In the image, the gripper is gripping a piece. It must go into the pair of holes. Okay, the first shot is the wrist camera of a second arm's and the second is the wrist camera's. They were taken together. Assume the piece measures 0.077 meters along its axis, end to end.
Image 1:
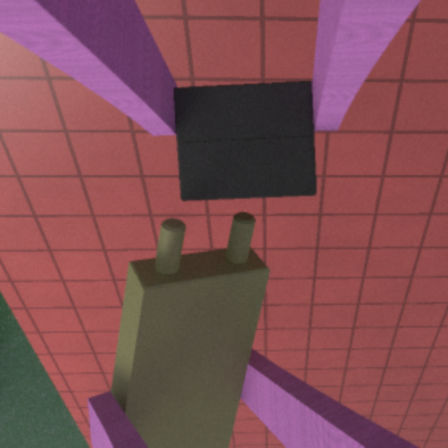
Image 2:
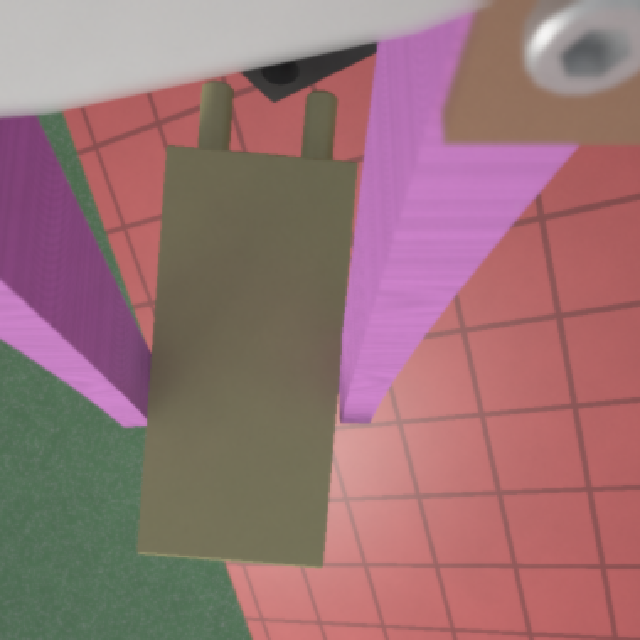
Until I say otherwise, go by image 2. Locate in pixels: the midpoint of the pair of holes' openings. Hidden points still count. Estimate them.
(322, 49)
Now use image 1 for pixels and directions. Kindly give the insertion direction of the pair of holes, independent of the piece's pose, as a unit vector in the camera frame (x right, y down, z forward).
[-0.05, -0.99, -0.10]
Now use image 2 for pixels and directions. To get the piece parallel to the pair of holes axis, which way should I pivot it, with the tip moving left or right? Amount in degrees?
left, 6 deg
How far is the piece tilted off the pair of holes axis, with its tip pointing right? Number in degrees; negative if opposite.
6
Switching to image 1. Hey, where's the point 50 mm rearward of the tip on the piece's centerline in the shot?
(177, 395)
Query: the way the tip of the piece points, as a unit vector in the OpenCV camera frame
[0.22, -0.93, -0.31]
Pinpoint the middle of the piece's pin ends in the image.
(210, 219)
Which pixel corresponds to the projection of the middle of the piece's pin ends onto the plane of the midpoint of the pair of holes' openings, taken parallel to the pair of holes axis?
(209, 196)
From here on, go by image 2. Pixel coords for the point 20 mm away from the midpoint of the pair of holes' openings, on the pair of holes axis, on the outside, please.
(325, 155)
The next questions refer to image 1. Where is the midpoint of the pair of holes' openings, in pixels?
(251, 193)
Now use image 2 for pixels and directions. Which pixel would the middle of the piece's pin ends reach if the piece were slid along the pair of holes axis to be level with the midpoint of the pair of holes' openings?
(270, 64)
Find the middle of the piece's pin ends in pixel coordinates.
(270, 90)
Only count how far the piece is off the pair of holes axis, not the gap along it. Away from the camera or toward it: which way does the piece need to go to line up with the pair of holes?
toward
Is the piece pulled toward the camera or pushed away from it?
pushed
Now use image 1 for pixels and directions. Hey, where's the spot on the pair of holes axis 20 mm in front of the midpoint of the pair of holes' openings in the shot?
(256, 279)
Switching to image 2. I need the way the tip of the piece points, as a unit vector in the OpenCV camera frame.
[0.08, -1.00, -0.05]
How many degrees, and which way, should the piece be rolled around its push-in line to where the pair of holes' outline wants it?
35° counterclockwise.
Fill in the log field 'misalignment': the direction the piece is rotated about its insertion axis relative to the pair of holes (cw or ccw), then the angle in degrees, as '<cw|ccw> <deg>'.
cw 35
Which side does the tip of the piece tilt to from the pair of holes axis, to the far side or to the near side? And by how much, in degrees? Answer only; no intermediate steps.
near side, 19 deg
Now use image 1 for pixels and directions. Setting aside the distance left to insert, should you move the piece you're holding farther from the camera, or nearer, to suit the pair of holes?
Farther
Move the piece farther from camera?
Yes
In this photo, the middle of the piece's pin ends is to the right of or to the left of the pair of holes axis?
left
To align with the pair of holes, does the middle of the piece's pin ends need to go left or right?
right
